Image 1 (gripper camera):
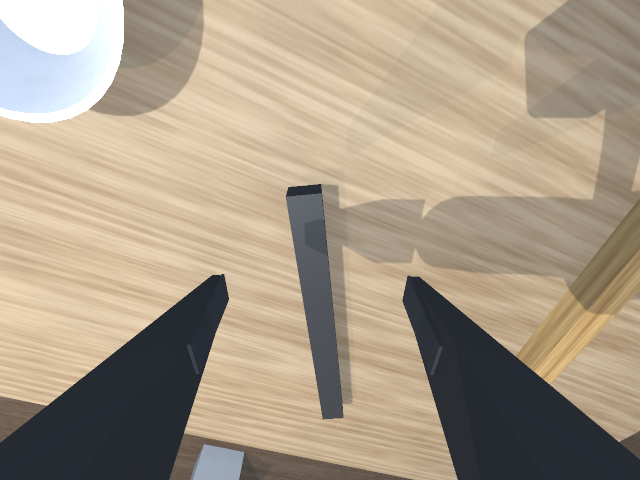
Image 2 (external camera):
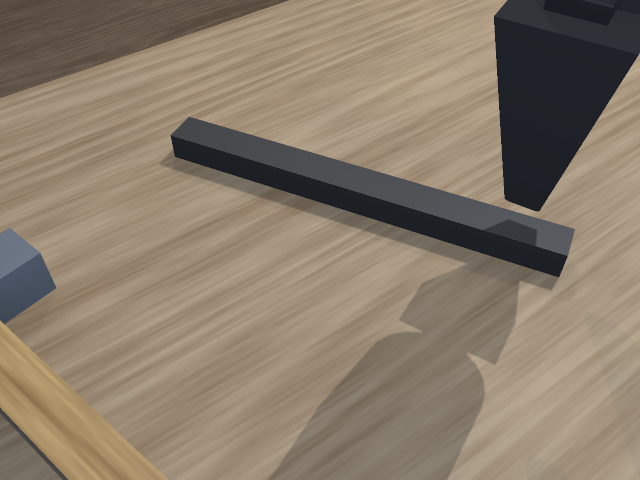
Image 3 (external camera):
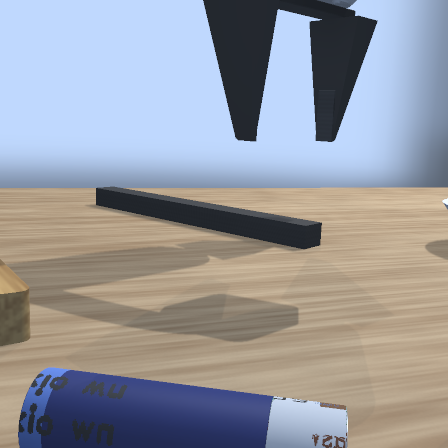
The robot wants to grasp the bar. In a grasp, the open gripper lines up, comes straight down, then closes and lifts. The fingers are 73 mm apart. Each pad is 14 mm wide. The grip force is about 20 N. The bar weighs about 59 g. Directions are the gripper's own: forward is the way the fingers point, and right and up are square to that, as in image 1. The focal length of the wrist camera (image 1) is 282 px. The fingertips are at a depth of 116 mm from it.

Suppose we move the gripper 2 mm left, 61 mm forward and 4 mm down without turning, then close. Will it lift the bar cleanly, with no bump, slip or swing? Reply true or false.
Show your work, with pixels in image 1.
Open fingertips: (252, 227) and (372, 228)
Their height above the table: 6 mm
Way in: clear.
The fingers overlap it by 9 mm from their tips.
Width at the pads: 20 mm
Once gripped, the pads press on it about 5° from head-on.
Weight: about 59 g
Center of mass: (322, 328), 85 mm horizontally from the middle of where it's gripped
The pads can hold that.
Answer: true
